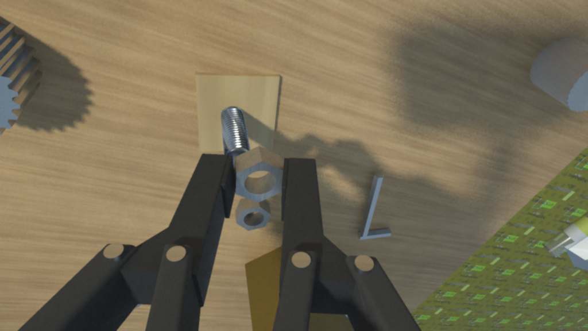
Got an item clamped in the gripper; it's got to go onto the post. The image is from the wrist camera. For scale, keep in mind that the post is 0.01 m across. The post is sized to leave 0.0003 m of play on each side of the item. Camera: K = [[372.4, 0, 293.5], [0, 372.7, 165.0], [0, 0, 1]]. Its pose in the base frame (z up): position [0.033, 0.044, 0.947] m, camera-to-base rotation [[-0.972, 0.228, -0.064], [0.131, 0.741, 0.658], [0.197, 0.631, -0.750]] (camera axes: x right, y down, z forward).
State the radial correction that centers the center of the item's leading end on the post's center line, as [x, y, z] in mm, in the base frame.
[6.1, 0.4, 0.0]
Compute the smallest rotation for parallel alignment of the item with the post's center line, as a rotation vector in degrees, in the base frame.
[0, 0, 0]
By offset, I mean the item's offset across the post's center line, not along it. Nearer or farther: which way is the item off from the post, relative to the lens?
Nearer
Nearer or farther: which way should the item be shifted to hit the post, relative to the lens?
Farther
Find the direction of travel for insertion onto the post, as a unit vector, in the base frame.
[0.00, 0.00, -1.00]
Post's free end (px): (238, 159)
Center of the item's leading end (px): (256, 166)
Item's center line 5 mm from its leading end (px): (258, 175)
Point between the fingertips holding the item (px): (259, 173)
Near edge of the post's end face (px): (236, 148)
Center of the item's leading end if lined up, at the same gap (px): (239, 171)
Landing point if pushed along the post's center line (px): (254, 154)
